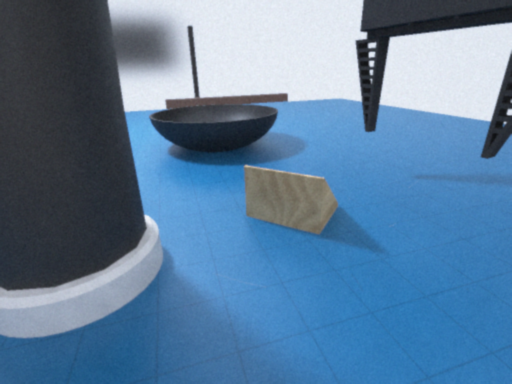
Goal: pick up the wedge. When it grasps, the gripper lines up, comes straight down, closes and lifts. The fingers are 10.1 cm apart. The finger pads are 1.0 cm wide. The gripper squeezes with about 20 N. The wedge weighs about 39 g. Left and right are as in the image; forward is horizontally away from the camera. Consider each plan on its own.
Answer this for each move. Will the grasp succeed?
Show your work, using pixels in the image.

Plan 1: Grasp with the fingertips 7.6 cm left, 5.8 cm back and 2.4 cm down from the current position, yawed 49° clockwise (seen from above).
Open fingertips: (336, 234) and (353, 174)
Their height above the table: 2.1 cm
Way in: clear.
Between the pads: nothing. They close 0.6 cm to the side of it.
Answer: No

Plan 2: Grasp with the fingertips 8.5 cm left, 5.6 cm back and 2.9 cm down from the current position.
Open fingertips: (293, 181) and (392, 237)
Their height above the table: 1.6 cm
Way in: clear.
The fingers overlap it by 1.4 cm from their tips.
They meet a corner or a slope.
That's too steep for friction to hold.
Answer: No
